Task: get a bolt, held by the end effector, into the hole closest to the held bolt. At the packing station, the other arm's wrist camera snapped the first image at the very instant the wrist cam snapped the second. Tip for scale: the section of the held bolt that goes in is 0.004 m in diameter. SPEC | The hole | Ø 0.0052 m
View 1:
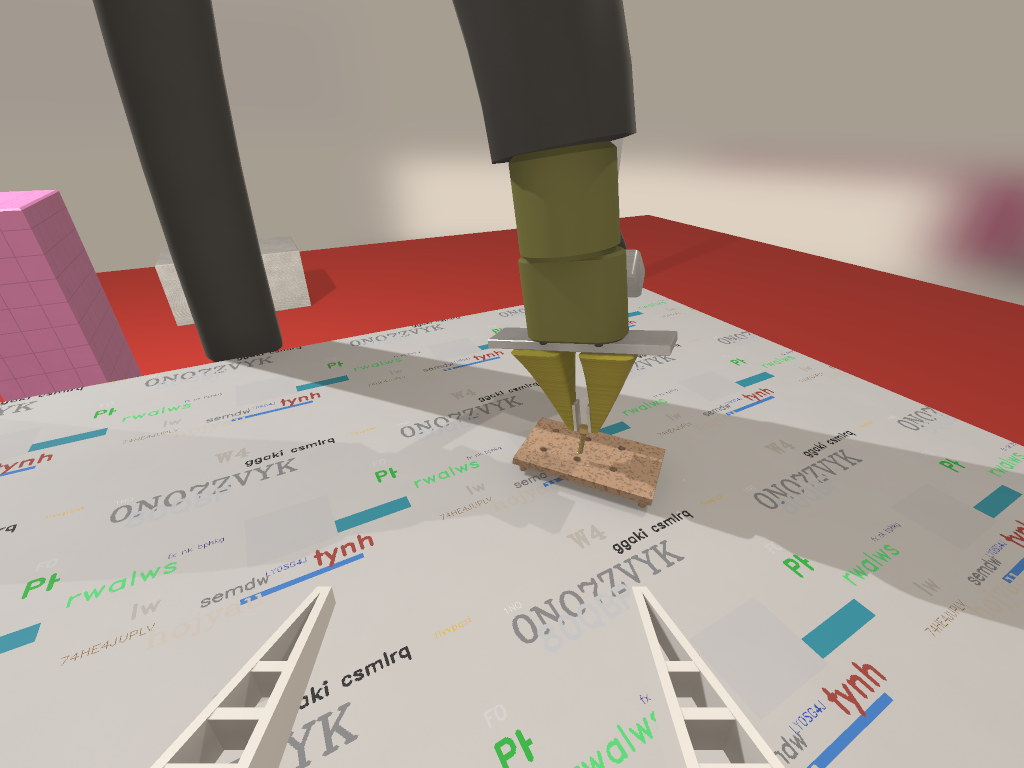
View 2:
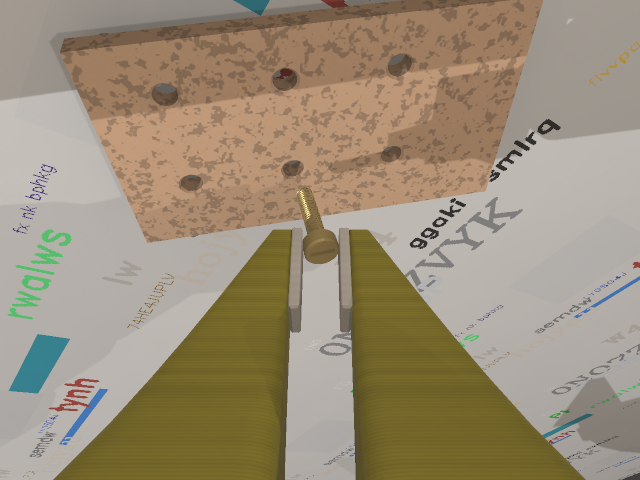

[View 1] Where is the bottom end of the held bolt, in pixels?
[579, 452]

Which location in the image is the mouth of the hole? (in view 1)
[577, 458]

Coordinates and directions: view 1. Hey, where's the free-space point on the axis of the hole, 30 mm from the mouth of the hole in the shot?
[581, 422]

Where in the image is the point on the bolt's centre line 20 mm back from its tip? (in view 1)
[584, 427]

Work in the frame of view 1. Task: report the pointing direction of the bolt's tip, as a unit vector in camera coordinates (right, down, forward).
[-0.09, 0.90, 0.44]

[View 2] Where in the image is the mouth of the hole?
[293, 169]

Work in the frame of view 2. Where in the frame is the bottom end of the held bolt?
[304, 193]

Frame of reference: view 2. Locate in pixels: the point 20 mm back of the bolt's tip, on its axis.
[322, 251]

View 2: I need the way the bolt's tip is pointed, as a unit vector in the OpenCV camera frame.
[-0.21, -0.67, 0.72]

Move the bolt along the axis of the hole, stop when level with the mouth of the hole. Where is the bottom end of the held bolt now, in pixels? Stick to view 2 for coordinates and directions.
[299, 174]

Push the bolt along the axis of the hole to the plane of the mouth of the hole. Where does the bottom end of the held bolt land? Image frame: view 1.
[578, 460]

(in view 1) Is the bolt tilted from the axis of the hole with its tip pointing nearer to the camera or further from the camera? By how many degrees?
nearer, 5°

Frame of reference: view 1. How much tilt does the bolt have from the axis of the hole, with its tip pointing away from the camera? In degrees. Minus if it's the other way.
-5

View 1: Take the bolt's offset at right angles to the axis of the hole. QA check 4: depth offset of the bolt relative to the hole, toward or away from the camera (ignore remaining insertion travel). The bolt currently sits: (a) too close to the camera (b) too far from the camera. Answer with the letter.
a

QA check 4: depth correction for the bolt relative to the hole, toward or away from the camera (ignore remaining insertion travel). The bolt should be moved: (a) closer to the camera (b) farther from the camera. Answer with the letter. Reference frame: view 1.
b

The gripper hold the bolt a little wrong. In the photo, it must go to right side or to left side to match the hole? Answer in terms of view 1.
Left side

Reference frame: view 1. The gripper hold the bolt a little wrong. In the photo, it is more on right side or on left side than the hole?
Right side

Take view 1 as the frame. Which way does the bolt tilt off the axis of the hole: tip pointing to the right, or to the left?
left

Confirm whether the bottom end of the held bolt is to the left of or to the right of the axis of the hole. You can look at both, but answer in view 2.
right

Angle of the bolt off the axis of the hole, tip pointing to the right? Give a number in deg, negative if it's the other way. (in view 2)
-3

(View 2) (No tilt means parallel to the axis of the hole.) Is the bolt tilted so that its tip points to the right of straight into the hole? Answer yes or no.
no
